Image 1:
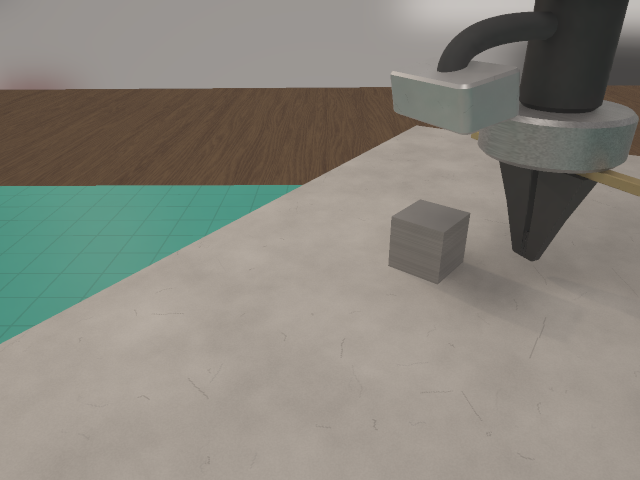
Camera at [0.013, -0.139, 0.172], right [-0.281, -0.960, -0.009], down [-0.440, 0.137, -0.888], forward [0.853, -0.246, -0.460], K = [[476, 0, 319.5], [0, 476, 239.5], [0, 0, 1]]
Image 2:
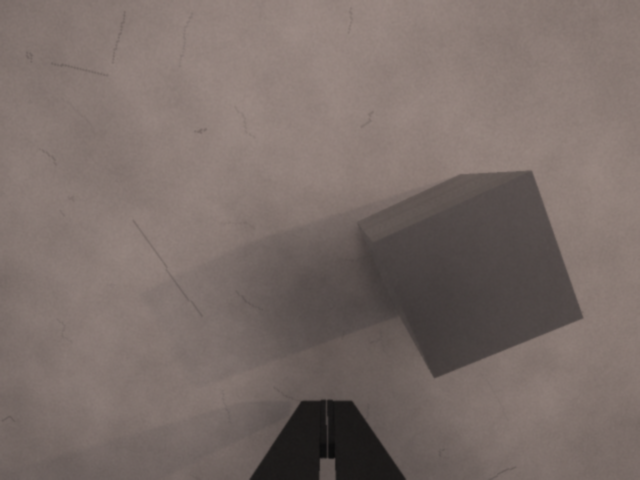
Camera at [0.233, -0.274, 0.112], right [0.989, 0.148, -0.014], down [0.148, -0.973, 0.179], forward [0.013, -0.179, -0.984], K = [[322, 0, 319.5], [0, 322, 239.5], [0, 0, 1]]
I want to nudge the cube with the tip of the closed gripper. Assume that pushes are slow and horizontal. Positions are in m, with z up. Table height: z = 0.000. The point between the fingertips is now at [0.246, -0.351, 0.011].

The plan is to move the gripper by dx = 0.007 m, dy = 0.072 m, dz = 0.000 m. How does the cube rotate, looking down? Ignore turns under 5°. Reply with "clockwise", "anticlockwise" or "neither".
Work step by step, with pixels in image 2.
The push goes from [326, 406] to [385, 205].
In image 2, it goes mostly up.
The center of mass is at [449, 261]. Projected to the push's height, it's at [439, 255].
The push's line passes left of the center of mass.
Pushing up, left of the center of mass, turns it clockwise.
Answer: clockwise

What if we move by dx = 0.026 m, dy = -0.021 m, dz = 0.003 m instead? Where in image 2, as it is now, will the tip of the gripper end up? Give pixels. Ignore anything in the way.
[389, 474]

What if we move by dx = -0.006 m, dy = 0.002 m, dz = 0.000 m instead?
[309, 398]

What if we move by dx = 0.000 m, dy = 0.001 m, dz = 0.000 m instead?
[327, 403]

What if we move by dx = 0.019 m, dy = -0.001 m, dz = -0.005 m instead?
[377, 406]

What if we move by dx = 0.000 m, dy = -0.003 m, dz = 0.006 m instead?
[325, 426]
